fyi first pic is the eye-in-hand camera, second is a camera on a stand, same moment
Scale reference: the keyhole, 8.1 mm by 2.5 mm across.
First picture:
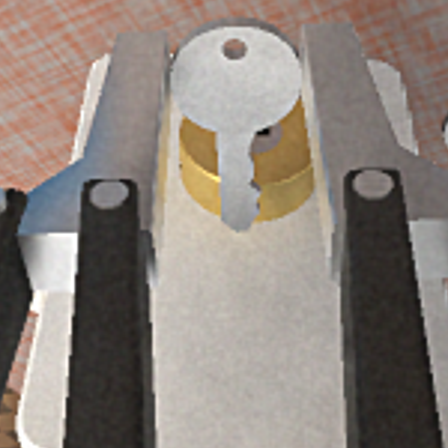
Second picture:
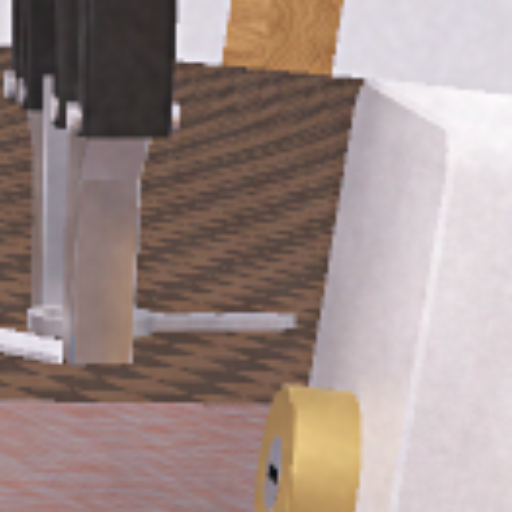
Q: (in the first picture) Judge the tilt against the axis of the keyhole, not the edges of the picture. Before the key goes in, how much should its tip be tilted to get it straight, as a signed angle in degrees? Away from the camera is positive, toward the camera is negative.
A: +6°
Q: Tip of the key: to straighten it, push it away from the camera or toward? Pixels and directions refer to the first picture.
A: Away
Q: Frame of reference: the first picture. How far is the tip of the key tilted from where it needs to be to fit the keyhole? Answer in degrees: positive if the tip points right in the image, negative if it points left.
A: +4°
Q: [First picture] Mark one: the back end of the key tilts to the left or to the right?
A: left
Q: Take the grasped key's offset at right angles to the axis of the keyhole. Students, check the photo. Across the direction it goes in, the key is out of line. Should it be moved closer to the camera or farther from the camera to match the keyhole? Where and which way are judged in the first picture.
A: Farther
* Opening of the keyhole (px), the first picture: [251, 131]
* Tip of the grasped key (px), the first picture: [242, 228]
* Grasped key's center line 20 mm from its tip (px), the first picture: [238, 150]
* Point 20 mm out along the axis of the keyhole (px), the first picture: [256, 61]
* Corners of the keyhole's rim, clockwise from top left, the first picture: [232, 126], [269, 127], [269, 135], [232, 134]
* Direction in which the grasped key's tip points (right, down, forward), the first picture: [0.05, 0.78, 0.62]
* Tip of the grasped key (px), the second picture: [293, 320]
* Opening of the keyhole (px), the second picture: [273, 473]
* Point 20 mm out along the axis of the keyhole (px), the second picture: [162, 460]
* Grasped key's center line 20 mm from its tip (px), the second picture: [180, 321]
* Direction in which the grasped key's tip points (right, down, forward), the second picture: [0.98, -0.03, 0.17]
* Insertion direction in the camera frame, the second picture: [0.99, 0.10, 0.14]
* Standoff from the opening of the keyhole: 1.2 mm
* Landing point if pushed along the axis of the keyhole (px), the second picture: [300, 321]
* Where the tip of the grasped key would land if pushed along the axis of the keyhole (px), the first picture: [241, 232]
